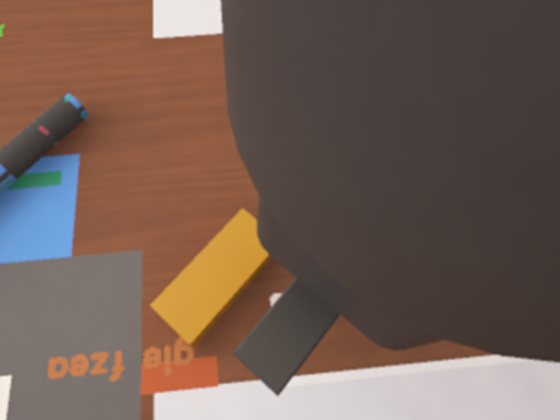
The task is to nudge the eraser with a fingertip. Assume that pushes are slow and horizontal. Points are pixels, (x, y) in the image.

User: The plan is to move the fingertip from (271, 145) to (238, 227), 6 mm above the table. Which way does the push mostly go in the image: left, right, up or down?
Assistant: down

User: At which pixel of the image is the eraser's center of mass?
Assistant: (218, 275)

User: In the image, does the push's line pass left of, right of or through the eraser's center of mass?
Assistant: Through it

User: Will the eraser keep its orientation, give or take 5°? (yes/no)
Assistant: yes
